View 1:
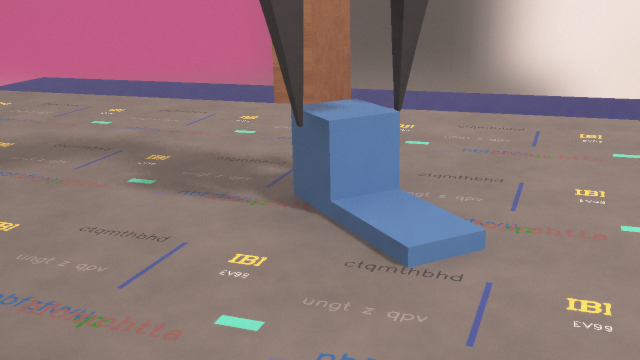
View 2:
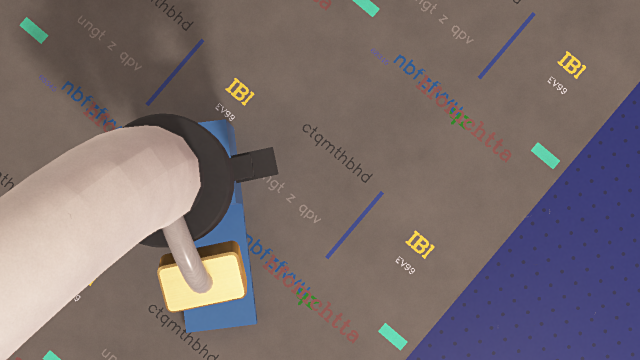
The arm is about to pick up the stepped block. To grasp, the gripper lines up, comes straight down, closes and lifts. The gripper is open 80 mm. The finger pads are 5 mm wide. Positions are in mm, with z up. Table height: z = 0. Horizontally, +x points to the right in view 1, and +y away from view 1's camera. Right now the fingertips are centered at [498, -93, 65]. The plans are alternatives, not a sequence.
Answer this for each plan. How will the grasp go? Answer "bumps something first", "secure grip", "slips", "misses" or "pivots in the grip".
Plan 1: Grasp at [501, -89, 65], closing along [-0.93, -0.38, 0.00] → secure grip
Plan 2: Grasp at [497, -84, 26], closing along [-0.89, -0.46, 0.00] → secure grip
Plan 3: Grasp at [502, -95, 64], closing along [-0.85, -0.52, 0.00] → secure grip
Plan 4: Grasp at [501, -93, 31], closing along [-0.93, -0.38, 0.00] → secure grip
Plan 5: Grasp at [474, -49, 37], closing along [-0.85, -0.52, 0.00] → slips
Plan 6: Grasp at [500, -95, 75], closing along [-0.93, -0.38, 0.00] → misses
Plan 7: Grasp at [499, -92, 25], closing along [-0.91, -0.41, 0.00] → secure grip
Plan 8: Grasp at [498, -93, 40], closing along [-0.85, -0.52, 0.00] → secure grip
